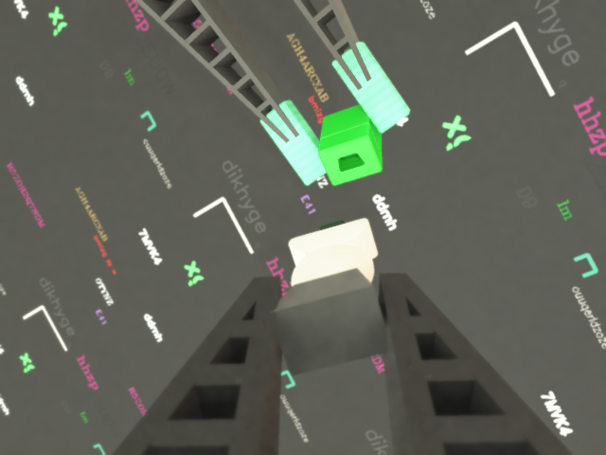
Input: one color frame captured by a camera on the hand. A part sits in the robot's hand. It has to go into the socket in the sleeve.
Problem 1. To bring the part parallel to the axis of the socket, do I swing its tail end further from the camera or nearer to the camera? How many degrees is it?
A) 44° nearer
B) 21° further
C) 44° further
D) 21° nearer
B
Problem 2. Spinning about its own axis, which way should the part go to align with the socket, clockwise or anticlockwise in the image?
It should go anticlockwise.
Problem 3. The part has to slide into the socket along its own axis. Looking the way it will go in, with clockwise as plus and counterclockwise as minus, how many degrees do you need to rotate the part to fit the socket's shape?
-4°
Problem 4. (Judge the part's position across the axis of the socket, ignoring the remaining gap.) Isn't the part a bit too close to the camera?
Yes
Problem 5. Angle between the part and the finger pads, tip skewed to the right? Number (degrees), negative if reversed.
2
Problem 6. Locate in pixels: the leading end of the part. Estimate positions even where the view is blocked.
(333, 231)
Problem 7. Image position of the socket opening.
(350, 162)
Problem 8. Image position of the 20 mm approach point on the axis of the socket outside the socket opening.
(347, 199)
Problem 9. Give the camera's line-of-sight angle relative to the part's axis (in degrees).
18°
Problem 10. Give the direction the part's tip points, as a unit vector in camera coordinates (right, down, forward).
[0.06, -0.30, 0.95]
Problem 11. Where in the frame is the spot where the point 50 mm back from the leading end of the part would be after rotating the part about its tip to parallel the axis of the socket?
(316, 409)
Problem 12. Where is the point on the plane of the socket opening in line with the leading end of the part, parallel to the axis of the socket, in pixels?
(341, 152)
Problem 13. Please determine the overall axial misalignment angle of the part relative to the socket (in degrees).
21°
